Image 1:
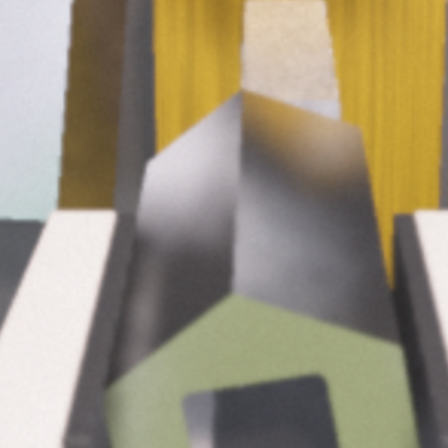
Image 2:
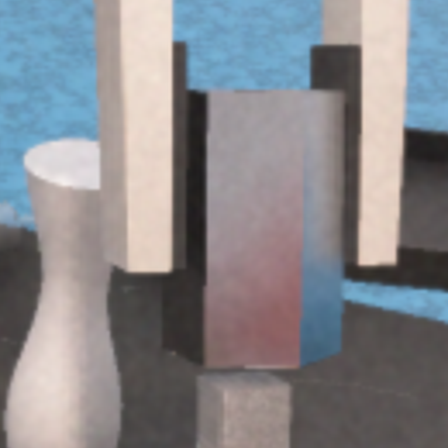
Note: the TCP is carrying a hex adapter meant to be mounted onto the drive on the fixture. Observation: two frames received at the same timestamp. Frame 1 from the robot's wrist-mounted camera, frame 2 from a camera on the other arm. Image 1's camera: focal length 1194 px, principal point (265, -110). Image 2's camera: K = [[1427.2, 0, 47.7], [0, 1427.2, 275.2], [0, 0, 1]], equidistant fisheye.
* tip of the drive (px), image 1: (289, 146)
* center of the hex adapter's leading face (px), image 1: (265, 200)
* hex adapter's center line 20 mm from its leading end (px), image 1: (265, 289)
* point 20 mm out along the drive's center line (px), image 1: (293, 226)
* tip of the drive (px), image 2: (244, 381)
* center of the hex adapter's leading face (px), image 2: (251, 352)
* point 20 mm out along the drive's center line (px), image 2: (247, 263)
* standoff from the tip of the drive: 3.7 mm
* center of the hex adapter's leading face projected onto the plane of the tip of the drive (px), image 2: (250, 373)
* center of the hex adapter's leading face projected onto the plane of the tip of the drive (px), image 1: (265, 186)

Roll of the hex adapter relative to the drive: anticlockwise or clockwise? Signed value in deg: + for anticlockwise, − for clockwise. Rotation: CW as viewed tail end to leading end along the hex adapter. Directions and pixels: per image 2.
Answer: +10

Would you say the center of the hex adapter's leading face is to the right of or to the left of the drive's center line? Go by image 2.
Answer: right

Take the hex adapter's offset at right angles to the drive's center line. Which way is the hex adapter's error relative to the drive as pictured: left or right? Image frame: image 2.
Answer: Right

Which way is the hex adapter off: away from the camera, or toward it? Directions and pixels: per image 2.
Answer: away

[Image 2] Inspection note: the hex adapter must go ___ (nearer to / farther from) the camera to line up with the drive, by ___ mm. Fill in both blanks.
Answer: Nearer to, 6.3 mm
